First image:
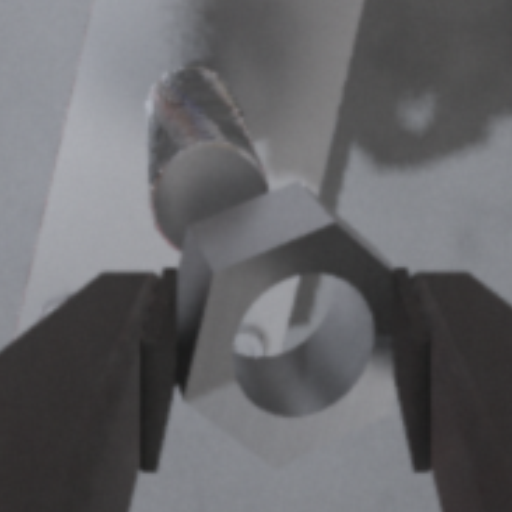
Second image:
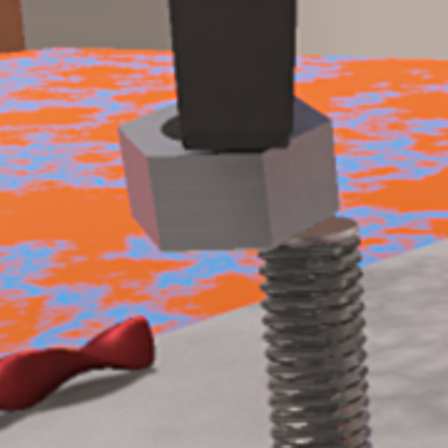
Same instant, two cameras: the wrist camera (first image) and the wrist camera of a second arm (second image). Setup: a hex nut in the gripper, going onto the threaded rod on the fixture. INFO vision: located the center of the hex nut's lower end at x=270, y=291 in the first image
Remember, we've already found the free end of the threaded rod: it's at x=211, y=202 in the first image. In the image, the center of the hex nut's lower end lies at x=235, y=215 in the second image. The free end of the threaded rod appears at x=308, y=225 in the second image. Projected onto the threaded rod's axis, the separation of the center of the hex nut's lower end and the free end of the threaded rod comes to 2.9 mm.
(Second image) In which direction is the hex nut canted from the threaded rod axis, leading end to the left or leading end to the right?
right

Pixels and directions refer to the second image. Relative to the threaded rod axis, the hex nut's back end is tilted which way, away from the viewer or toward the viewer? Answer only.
toward

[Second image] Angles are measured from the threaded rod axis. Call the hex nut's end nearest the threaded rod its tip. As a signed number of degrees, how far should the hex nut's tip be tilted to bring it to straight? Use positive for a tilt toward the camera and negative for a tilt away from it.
+10°

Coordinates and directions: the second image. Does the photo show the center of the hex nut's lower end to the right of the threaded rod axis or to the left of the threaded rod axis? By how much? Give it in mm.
7.7 mm left

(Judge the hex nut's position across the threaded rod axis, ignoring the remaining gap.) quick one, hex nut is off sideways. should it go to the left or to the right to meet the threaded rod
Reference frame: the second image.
to the right

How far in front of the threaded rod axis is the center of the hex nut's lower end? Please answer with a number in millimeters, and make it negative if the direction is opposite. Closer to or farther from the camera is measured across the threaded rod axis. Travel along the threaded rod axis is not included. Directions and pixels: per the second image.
+5.7

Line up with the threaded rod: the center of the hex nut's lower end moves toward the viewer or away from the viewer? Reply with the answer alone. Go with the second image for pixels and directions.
away
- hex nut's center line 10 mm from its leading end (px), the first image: x=304, y=344
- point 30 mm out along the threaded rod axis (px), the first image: x=243, y=350
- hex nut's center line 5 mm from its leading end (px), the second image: x=230, y=170
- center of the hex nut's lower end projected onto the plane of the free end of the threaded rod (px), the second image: x=237, y=242
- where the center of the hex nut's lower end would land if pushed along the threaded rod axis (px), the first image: x=266, y=279

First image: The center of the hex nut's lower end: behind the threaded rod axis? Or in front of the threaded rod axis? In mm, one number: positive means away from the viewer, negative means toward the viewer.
+9.0

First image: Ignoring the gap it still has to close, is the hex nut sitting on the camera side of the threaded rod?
No
